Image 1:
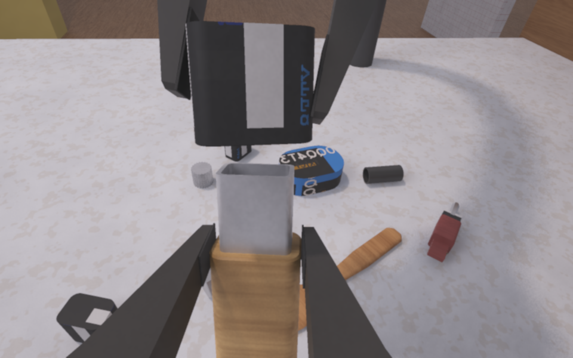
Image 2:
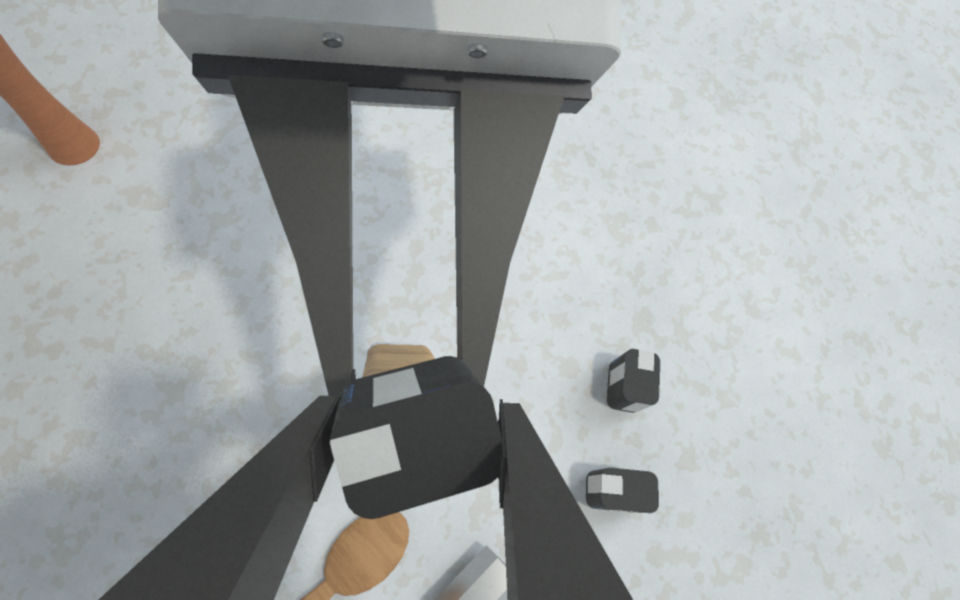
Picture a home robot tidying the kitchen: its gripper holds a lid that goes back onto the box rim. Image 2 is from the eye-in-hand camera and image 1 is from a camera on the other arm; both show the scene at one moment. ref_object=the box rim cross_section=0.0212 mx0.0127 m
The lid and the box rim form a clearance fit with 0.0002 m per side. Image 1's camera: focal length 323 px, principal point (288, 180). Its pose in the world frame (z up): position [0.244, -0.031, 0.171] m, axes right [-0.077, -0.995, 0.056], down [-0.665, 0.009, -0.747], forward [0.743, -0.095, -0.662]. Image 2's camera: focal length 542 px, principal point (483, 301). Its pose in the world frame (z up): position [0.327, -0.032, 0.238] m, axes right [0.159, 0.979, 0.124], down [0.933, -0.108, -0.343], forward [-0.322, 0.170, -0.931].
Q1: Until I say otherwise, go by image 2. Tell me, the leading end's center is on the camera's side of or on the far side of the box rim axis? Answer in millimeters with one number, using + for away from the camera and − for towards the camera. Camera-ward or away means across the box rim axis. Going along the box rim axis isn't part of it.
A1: -11.9
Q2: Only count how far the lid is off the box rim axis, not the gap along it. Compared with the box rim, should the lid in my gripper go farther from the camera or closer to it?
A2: It should go farther from the camera.
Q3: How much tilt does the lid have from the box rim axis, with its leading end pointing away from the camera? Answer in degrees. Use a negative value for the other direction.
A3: -2
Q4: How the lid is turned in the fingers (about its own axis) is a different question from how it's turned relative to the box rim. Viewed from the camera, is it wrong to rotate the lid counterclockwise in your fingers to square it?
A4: Yes
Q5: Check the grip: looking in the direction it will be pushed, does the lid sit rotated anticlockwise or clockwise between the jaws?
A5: It sits rotated anticlockwise between the jaws.
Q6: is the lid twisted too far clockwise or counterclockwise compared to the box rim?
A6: counterclockwise
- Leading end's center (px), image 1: (253, 138)
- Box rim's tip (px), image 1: (256, 169)
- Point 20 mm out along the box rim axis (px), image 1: (256, 97)
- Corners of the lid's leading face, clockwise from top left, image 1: (197, 134), (297, 132), (317, 143), (194, 147)
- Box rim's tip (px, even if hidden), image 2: (411, 449)
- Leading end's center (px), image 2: (411, 408)
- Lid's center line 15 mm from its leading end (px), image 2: (416, 432)
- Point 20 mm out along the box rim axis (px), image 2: (416, 482)
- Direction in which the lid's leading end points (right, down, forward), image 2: [-0.19, -0.08, 0.98]
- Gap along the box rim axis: 11.3 mm
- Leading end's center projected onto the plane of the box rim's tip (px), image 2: (409, 396)
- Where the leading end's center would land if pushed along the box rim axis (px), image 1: (253, 183)
